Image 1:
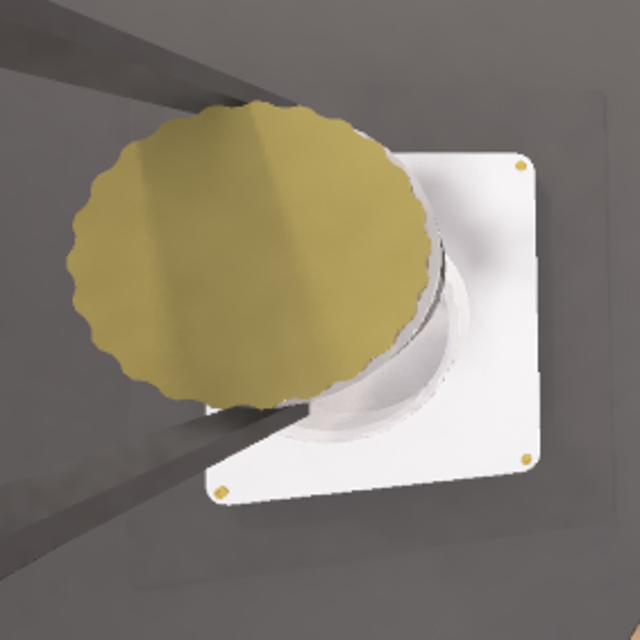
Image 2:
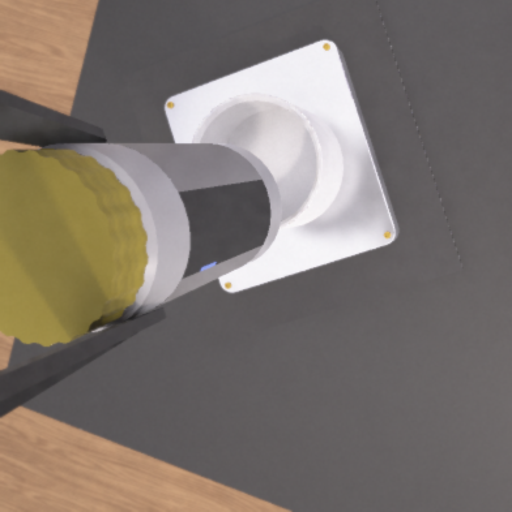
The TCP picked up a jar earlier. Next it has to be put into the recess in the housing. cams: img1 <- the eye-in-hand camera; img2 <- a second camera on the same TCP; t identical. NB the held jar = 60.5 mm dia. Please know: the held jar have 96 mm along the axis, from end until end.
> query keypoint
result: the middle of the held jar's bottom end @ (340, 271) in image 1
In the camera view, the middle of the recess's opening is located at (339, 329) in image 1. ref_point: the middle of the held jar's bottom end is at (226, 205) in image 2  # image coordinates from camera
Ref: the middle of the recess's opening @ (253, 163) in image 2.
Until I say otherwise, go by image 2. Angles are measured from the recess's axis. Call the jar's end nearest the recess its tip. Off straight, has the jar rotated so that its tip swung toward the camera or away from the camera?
Toward the camera

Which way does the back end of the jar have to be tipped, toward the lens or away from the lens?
Toward the lens

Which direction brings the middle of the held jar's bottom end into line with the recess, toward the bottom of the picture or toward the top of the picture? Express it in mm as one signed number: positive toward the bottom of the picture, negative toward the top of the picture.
-21.7

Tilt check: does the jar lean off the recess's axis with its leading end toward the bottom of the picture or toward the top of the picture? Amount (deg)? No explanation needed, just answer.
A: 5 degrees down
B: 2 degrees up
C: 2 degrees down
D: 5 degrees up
D

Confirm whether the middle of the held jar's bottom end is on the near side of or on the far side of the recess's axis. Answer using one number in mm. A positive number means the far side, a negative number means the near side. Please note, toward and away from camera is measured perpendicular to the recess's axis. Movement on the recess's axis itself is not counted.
0.2

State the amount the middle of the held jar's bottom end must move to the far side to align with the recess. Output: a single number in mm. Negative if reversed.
-0.2

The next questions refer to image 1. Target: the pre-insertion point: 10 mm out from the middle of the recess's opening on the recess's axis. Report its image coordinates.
(331, 333)

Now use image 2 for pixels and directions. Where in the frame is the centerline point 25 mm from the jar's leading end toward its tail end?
(192, 213)

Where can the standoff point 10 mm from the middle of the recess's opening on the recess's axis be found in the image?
(245, 162)

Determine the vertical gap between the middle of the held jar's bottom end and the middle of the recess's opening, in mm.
28.6

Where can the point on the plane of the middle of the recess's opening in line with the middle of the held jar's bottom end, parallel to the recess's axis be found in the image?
(253, 203)

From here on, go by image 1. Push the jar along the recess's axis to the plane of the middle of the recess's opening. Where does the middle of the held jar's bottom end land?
(362, 269)

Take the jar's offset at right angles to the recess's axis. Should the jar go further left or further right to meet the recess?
left

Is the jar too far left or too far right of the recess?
right

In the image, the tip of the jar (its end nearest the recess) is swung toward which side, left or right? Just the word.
left

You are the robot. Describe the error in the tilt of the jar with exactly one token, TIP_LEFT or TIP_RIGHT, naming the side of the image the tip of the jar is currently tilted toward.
TIP_LEFT
